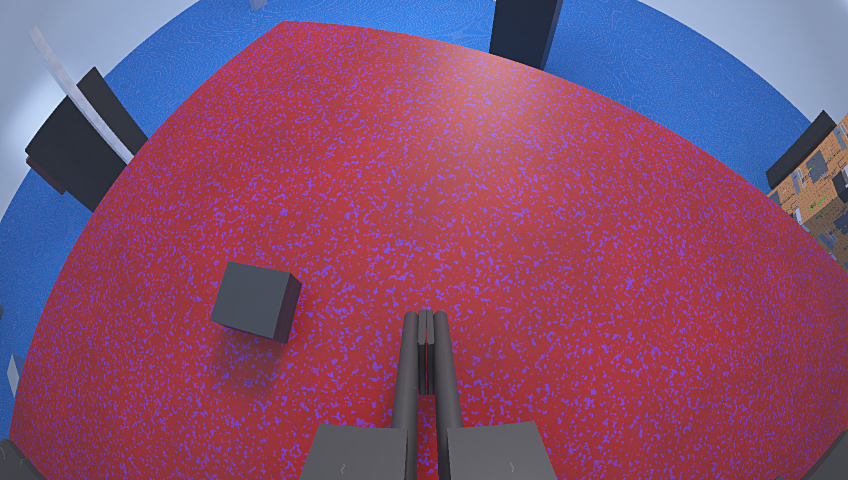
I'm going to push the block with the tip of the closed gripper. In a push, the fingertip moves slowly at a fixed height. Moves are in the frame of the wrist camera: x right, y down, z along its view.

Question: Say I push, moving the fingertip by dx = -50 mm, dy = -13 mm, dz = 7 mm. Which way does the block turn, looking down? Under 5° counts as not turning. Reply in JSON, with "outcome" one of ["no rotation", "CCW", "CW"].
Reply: {"outcome": "CCW"}

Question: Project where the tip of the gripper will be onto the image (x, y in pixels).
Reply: (286, 287)

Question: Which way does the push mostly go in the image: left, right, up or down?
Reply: left

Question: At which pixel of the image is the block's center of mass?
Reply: (255, 302)
